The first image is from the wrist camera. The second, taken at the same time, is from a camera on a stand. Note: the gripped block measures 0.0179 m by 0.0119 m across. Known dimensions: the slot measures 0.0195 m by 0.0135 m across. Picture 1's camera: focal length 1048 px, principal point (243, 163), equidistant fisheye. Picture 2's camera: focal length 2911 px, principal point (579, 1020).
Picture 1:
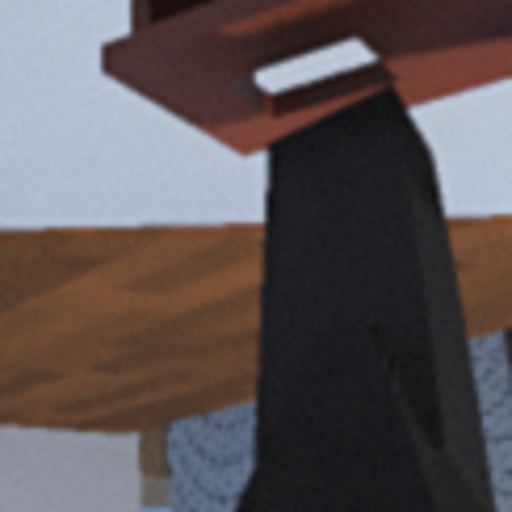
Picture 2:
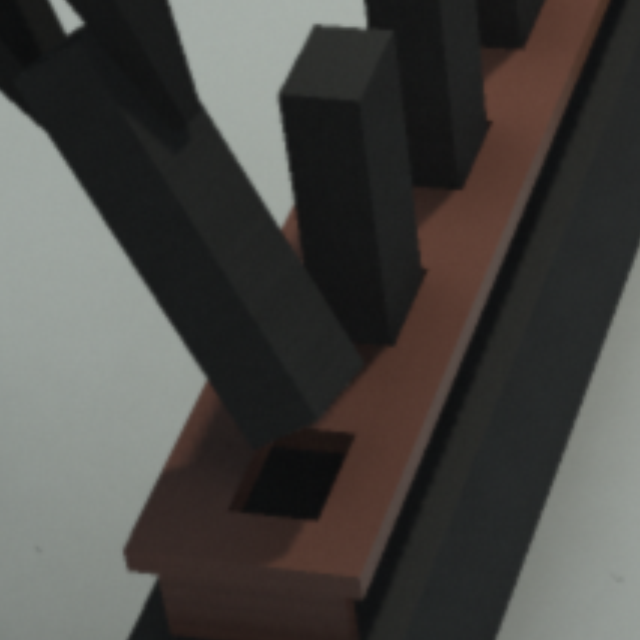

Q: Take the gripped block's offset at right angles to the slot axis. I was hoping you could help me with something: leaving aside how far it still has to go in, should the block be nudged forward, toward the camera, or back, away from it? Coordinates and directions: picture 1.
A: forward
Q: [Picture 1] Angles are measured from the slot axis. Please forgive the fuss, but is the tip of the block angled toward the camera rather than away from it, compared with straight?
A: No
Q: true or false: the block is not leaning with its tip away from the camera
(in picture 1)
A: false
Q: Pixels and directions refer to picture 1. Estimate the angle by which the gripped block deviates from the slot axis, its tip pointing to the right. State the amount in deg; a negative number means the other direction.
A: 1
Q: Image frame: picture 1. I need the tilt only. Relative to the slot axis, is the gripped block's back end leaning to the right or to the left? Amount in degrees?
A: left, 1°
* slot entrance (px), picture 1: (312, 81)
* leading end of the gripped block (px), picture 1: (351, 147)
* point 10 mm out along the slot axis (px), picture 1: (319, 151)
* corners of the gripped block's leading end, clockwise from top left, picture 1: (267, 142), (392, 82), (433, 153), (312, 208)
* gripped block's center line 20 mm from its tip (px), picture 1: (358, 244)
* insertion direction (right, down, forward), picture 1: [-0.06, -0.92, 0.39]
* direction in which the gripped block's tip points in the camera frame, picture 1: [0.04, -0.56, 0.83]
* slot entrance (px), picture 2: (292, 471)
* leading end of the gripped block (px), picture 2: (309, 407)
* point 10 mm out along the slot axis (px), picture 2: (283, 416)
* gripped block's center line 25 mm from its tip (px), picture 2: (211, 253)
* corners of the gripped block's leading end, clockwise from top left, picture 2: (301, 394), (364, 363), (318, 420), (253, 451)
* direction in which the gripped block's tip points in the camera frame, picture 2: [0.50, 0.76, 0.41]
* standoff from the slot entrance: 9.4 mm
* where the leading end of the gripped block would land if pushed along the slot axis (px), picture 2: (318, 459)
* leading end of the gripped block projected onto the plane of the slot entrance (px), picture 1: (343, 82)
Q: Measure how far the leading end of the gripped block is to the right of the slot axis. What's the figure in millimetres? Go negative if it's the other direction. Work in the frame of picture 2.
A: 3.9
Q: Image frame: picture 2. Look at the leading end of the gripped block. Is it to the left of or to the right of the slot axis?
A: right
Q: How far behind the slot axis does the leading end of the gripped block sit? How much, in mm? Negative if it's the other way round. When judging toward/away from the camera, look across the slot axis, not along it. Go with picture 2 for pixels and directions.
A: 1.9
